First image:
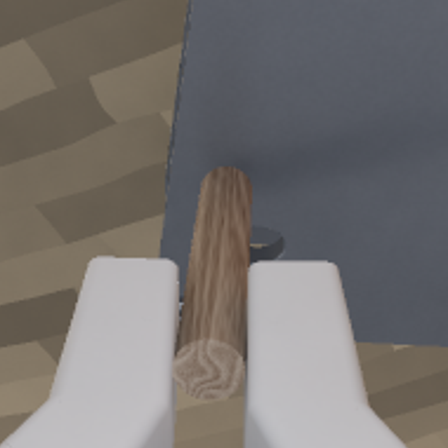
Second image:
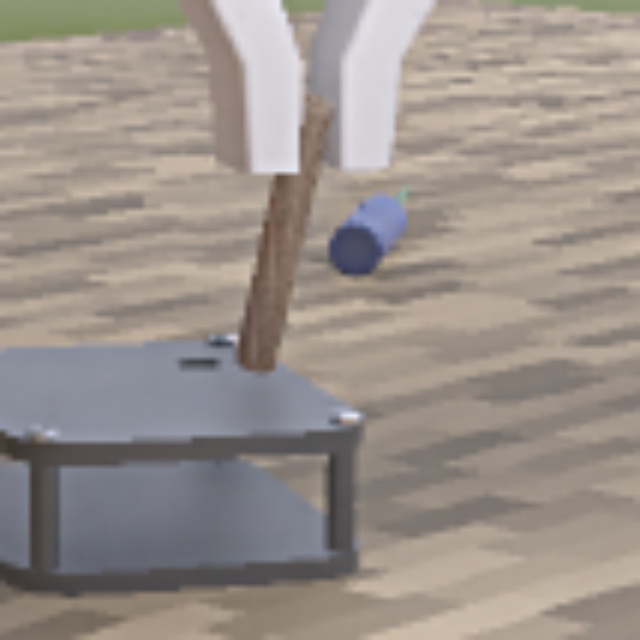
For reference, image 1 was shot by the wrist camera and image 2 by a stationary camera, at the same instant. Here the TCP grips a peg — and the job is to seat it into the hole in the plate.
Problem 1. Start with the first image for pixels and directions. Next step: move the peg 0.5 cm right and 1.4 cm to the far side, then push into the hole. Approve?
Not yet. Tilt the peg's tail end 21° to the far side, pivoting on its tip. Then make that move, and guide it straight in.

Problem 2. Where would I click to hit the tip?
x=226, y=190

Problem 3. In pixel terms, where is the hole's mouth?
x=258, y=246

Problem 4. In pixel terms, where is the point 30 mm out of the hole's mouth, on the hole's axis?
x=259, y=399

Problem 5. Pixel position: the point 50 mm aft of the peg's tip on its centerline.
x=209, y=360

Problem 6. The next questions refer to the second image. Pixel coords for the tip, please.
x=255, y=361

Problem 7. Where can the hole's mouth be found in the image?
x=197, y=363

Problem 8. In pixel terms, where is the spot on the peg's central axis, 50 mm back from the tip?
x=309, y=114

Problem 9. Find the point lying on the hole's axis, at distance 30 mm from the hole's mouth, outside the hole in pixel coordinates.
x=200, y=200

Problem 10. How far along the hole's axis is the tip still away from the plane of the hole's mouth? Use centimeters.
0.3 cm

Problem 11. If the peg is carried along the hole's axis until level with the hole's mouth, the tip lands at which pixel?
x=255, y=376

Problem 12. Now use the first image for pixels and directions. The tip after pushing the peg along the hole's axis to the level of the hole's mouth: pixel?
x=226, y=178
